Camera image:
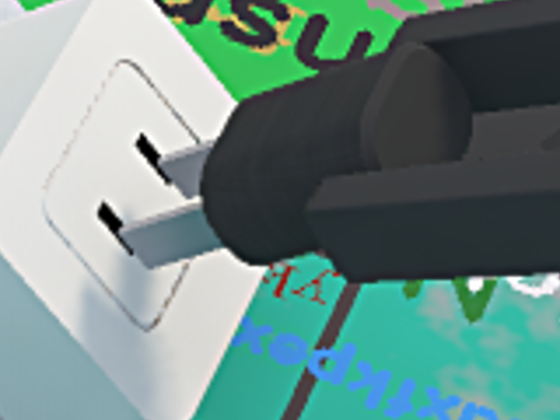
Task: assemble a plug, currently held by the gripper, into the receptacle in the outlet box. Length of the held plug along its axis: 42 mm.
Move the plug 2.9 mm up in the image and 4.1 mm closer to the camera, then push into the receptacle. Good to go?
Not yet. That move goes the wrong way. Shift the plug 2.9 mm up in the image and 4.1 mm farther from the camera. Then guide it straight in.
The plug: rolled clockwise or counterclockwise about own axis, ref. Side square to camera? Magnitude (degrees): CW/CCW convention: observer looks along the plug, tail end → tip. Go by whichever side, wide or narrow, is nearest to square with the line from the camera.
32° counterclockwise
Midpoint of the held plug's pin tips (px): (152, 213)
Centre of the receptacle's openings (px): (136, 193)
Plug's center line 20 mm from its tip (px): (277, 174)
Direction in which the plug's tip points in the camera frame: [-0.63, 0.22, 0.74]
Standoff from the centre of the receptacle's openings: 5.0 mm
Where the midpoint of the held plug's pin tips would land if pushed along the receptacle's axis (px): (123, 222)
